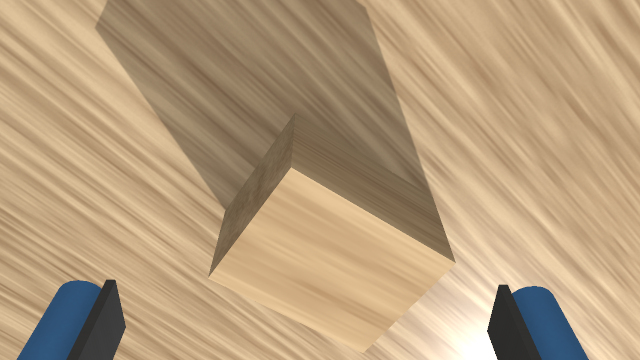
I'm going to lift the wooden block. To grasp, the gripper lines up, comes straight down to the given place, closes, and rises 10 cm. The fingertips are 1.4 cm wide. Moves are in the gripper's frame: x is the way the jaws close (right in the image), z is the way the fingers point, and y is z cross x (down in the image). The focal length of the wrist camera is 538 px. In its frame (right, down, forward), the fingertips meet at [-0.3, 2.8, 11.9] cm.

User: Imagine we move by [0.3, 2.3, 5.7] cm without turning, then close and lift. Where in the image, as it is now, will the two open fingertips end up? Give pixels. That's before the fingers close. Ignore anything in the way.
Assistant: [195, 234] and [441, 238]

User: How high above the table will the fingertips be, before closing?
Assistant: 1.2 cm

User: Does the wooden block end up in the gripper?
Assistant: Yes.

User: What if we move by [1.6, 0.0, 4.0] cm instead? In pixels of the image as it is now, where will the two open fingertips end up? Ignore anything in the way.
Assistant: [223, 203] and [508, 207]

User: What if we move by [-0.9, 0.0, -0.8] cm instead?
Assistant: [68, 328] and [461, 332]

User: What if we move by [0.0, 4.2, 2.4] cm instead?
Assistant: [169, 352] and [443, 355]
